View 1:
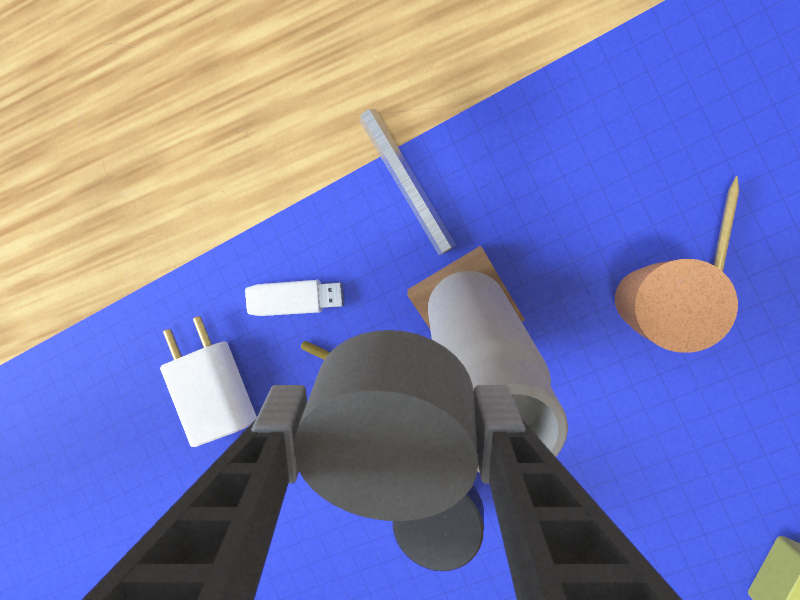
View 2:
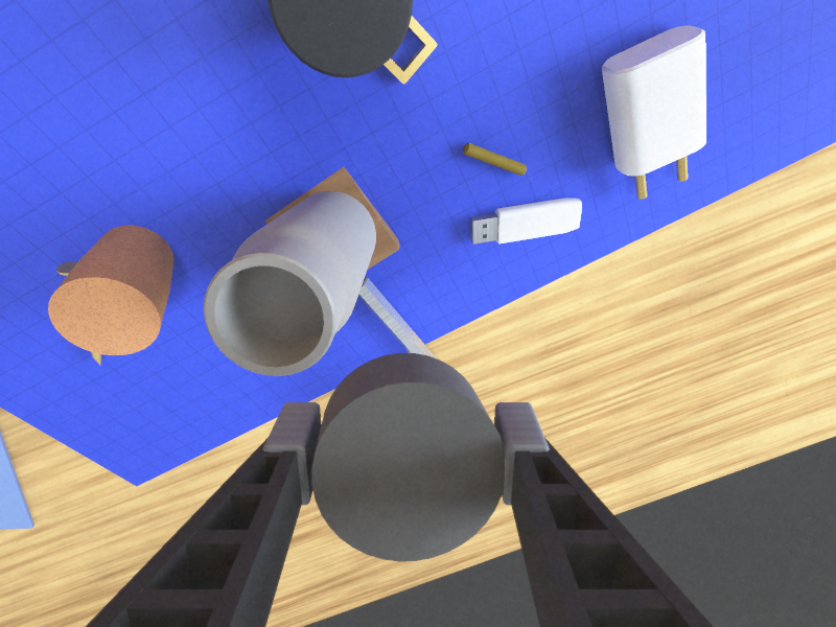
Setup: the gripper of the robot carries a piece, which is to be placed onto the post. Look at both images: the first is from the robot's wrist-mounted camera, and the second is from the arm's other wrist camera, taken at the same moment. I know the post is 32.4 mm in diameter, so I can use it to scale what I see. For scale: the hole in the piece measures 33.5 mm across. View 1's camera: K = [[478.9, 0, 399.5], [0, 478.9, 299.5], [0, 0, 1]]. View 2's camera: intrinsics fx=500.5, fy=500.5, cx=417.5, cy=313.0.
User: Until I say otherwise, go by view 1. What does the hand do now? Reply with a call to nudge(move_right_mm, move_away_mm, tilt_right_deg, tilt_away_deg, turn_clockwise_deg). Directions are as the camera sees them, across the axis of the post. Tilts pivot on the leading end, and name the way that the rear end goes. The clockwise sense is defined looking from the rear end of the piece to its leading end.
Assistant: nudge(27.8, 28.5, 7, -8, 0)
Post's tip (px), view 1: (511,434)
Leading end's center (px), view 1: (394,394)
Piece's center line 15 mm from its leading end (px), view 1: (387,442)
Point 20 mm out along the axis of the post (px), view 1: (529,484)
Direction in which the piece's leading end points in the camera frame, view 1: [0.09, -0.50, 0.86]
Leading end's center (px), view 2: (403,430)
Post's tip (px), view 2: (269,318)
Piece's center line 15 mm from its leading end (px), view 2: (408,461)
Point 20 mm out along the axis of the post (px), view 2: (242,353)
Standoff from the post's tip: 14.7 mm
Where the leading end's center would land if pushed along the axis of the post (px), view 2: (405,398)
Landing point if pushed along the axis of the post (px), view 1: (395,365)
